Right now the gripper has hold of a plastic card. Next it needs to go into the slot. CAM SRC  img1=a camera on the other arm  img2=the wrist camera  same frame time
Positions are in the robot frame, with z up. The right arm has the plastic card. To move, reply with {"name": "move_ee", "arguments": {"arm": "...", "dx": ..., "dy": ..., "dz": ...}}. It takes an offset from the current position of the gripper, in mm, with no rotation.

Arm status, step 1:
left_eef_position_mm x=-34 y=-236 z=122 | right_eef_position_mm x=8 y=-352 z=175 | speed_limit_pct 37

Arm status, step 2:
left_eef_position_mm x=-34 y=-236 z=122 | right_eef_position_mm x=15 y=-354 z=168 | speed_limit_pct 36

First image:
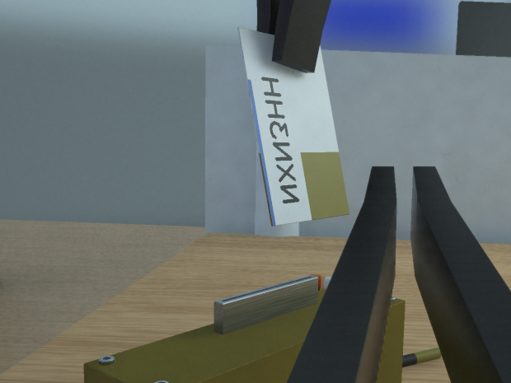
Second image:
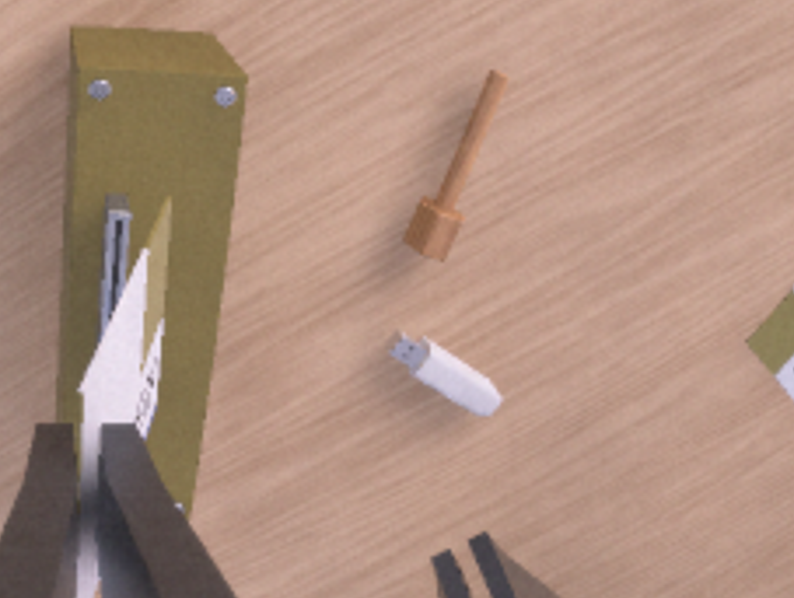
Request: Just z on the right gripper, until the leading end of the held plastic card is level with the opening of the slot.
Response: {"name": "move_ee", "arguments": {"arm": "right", "dx": 0, "dy": 0, "dz": -30}}
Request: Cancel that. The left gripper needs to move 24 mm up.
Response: {"name": "move_ee", "arguments": {"arm": "left", "dx": 0, "dy": 0, "dz": 24}}
